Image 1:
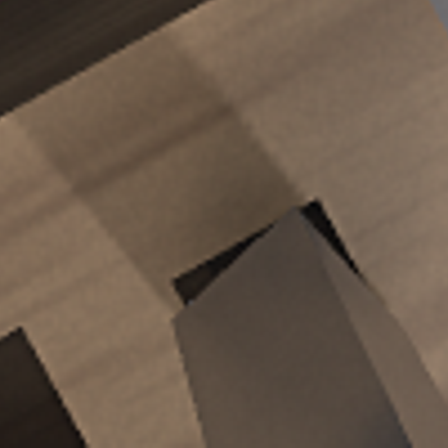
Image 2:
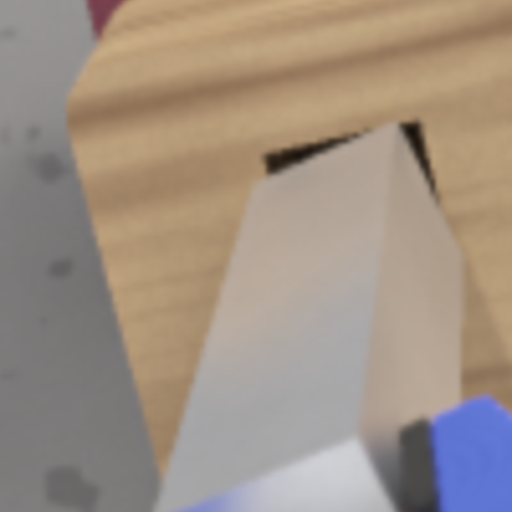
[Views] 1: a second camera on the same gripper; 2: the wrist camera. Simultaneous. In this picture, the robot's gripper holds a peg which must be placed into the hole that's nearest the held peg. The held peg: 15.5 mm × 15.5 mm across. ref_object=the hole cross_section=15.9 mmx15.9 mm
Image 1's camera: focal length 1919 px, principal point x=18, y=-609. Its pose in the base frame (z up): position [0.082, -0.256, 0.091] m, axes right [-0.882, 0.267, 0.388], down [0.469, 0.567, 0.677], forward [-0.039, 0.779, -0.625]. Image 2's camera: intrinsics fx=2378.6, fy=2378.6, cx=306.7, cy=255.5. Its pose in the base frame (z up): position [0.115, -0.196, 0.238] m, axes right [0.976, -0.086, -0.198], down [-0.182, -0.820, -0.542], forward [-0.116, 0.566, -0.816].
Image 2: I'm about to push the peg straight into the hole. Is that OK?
No. Turn the peg 12.7° clockwise, as seen from its rear end. Then guide it straight in.

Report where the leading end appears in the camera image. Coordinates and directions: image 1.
x=288, y=325

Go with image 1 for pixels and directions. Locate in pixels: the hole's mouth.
x=285, y=313

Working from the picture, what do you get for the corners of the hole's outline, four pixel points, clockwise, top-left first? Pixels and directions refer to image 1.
x=170, y=281, x=317, y=197, x=399, y=345, x=252, y=429

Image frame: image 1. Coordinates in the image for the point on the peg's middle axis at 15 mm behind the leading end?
x=320, y=401

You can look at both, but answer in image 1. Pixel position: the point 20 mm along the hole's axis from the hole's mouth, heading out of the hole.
x=321, y=425

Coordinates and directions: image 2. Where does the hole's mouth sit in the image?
x=358, y=212

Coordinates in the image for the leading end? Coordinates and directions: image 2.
x=358, y=220

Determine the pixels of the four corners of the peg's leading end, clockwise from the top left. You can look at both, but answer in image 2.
x=253, y=183, x=397, y=120, x=463, y=257, x=322, y=318

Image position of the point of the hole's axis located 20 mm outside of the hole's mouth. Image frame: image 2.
x=355, y=274

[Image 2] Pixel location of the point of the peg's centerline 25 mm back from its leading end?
x=344, y=310

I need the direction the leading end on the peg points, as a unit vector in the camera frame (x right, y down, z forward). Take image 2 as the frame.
[0.07, -0.33, 0.94]

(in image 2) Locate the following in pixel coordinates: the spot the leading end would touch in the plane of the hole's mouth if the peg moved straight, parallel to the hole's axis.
x=359, y=213

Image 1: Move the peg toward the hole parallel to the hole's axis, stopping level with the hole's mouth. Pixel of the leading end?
x=284, y=312
